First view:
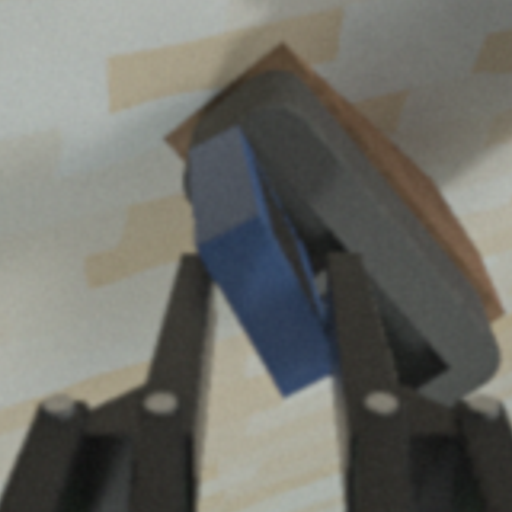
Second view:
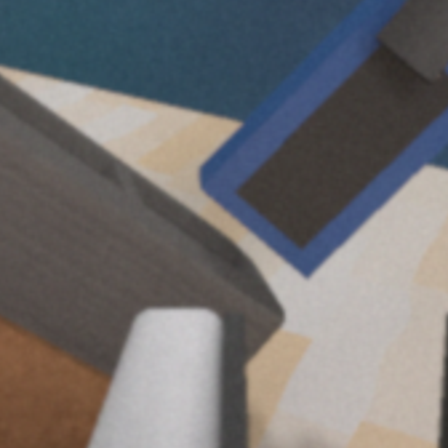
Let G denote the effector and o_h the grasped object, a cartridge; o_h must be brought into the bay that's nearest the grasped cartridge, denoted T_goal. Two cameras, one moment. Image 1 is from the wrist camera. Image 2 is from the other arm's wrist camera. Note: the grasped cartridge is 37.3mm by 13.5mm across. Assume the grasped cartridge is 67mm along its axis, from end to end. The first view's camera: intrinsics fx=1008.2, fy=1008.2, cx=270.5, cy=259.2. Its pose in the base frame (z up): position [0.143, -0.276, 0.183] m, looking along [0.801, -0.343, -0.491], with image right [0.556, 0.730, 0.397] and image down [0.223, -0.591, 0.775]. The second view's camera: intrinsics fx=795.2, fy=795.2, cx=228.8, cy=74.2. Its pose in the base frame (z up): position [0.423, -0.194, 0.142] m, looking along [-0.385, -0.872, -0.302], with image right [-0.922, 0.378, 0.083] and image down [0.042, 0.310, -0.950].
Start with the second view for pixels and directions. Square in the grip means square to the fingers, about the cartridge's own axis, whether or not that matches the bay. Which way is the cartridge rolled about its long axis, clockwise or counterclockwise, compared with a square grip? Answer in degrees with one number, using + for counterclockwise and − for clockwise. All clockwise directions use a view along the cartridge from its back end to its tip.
27
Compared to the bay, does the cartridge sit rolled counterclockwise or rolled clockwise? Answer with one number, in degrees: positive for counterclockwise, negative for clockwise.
-13
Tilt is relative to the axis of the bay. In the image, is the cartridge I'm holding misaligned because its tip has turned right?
No
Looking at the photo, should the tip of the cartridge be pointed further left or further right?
It should be pointed further right.
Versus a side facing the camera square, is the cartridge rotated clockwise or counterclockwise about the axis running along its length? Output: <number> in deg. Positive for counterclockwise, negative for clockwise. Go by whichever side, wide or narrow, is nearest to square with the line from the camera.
22
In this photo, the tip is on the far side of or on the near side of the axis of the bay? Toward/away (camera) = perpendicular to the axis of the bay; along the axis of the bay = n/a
Far side
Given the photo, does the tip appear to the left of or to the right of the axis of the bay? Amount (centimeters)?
Right, 0.9 cm
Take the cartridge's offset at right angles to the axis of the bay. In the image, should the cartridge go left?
Yes
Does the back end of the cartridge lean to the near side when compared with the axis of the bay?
Yes
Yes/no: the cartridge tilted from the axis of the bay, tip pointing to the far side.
Yes
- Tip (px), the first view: (247, 200)
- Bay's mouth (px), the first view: (274, 216)
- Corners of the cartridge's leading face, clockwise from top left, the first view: (189, 150), (237, 124), (303, 249), (257, 272)
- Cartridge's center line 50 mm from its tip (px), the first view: (264, 277)
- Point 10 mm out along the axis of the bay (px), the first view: (274, 231)
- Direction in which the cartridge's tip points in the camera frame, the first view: [-0.09, -0.37, 0.92]
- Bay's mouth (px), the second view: (197, 230)
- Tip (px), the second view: (251, 223)
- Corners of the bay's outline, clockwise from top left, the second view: (127, 170), (242, 252), (265, 289), (142, 204)
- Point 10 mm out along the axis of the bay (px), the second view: (223, 200)
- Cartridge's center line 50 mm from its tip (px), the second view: (390, 85)
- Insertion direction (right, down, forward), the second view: [-0.66, 0.75, 0.04]
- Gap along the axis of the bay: 1.0 cm
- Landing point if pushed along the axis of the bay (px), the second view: (227, 251)
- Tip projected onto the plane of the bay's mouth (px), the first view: (248, 186)
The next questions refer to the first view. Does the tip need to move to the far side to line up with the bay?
Yes
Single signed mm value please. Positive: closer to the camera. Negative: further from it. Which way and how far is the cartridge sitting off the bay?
8
